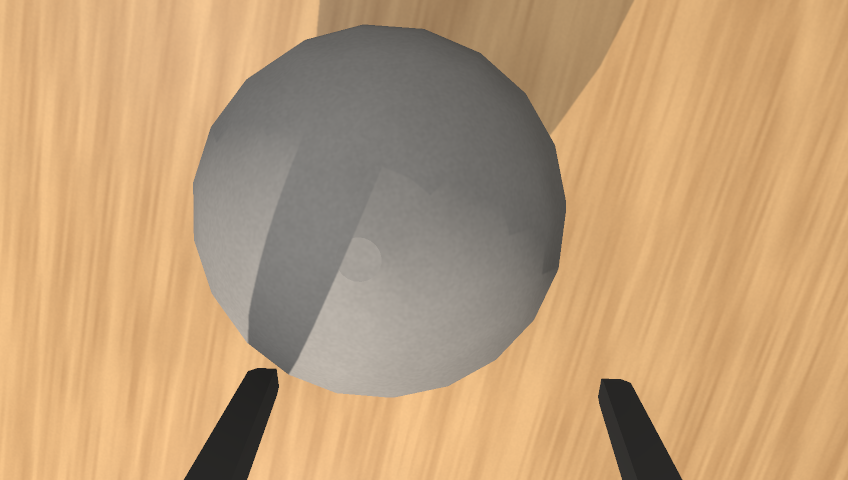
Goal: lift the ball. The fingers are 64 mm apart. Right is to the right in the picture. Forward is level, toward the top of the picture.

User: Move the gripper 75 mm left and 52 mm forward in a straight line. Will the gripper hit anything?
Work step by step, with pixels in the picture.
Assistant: Path of the gripper's tip: (437, 382) to (31, 118)
Height above the table: 46 mm to 46 mm
After 19 mm, a finger hits the ball at (523, 326).
Answer: Yes.
